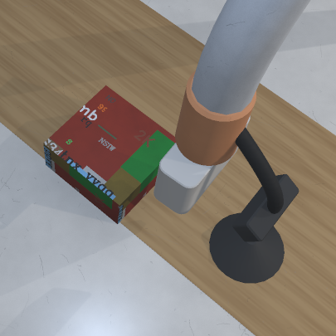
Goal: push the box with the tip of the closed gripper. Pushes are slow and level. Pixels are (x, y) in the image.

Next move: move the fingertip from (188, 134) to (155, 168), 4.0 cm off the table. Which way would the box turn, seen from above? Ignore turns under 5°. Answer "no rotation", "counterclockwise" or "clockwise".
clockwise
